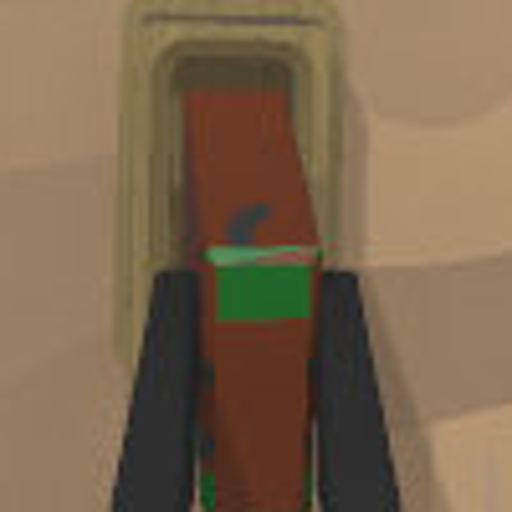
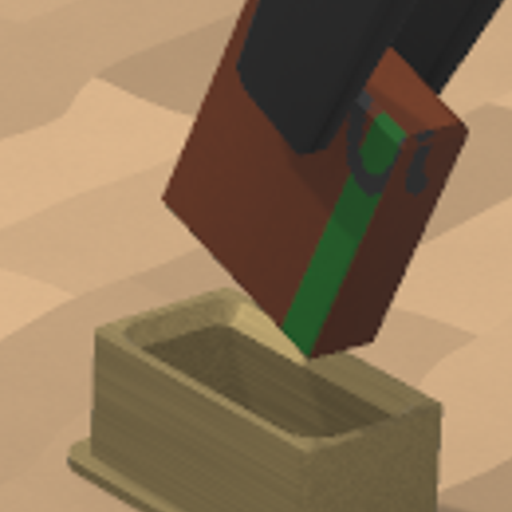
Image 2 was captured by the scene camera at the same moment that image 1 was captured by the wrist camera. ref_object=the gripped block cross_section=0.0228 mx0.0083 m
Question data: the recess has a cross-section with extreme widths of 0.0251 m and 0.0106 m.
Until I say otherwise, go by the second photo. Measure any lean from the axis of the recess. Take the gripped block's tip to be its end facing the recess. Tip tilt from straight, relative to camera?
13° away from the camera.
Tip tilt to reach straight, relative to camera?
13° toward the camera.
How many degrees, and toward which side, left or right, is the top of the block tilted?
17 degrees, right
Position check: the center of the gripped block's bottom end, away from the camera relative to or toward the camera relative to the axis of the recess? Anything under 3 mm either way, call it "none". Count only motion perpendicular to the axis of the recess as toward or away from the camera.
none
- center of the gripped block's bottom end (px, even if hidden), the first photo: x=231, y=208
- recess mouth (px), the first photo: x=230, y=204
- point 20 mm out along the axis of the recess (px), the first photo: x=233, y=242
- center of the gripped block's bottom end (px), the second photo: x=264, y=276
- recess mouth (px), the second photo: x=266, y=367
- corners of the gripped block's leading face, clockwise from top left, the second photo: x=165, y=207, x=222, y=192, x=363, y=345, x=306, y=361
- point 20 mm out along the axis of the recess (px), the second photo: x=276, y=166
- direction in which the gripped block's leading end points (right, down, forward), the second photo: [-0.29, 0.75, 0.60]
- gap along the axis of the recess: 9 mm
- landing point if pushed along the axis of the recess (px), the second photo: x=260, y=364
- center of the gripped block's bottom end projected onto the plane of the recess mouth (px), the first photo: x=230, y=193
